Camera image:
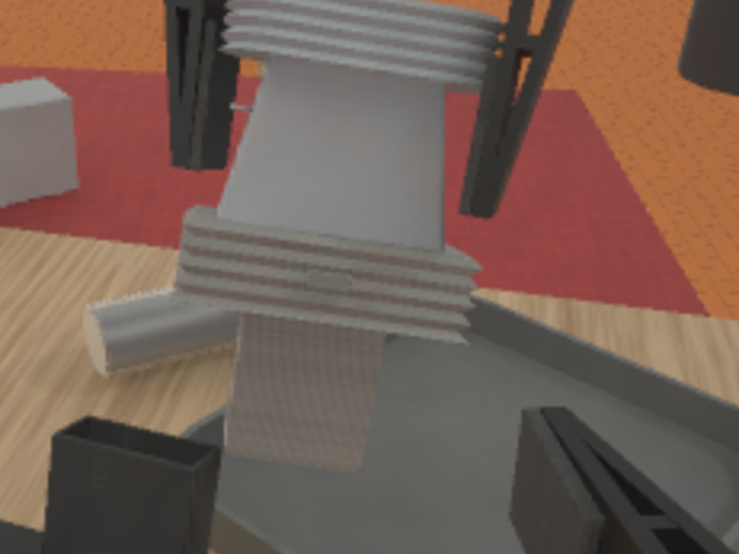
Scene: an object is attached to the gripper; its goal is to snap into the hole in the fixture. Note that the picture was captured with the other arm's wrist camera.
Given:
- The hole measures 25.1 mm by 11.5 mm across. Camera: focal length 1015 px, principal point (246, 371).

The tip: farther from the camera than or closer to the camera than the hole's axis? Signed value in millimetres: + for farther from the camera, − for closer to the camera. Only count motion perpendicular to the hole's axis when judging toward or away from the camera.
-0.8
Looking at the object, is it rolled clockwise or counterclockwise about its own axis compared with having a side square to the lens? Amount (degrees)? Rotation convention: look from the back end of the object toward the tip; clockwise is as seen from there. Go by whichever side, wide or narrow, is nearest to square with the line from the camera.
8° counterclockwise
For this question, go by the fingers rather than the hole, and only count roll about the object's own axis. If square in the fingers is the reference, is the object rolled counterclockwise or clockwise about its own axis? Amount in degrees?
20° counterclockwise
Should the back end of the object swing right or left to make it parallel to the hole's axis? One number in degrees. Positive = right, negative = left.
-1
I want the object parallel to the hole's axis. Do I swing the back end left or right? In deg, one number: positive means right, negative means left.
-1
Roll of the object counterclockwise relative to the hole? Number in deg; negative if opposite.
20
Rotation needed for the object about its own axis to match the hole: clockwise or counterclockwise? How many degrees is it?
20° clockwise
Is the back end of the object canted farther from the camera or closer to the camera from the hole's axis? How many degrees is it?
1° farther
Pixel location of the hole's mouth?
(138, 440)
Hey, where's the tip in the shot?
(289, 454)
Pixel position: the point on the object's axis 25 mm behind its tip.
(313, 317)
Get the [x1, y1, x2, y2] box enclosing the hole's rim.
[60, 416, 215, 466]
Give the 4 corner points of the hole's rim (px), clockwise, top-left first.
(60, 433), (89, 416), (215, 447), (192, 466)
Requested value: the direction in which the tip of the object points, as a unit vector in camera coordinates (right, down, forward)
[-0.15, 0.96, 0.24]
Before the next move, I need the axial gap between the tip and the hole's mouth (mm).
1.5
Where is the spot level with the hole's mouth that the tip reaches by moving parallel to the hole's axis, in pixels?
(288, 462)
